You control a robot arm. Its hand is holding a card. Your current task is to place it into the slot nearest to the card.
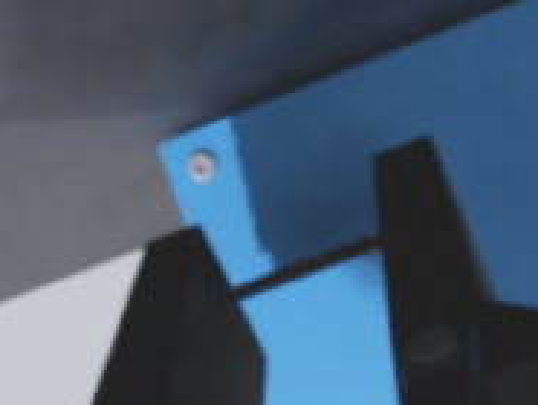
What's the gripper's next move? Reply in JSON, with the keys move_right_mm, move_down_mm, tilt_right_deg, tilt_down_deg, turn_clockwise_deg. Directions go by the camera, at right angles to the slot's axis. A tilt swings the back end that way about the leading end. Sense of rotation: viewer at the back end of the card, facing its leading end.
{"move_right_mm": 0.0, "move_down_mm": 0.2, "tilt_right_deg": 0, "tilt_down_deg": 0, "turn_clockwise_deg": 0}
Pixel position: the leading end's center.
(339, 253)
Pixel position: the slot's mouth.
(341, 253)
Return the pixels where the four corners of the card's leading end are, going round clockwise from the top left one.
(263, 274), (413, 218), (418, 231), (268, 287)
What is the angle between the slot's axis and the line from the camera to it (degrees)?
9°
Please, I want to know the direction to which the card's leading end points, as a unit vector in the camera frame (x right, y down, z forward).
[0.16, -0.04, 0.99]
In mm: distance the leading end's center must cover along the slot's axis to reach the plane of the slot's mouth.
Unclear from nearly end-on: roughly 0 to 13 mm. A side view would settle it.
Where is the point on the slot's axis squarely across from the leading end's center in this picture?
(339, 254)
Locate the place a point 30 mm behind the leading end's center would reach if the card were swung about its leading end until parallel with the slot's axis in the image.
(306, 268)
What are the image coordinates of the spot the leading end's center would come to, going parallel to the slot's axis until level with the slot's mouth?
(342, 252)
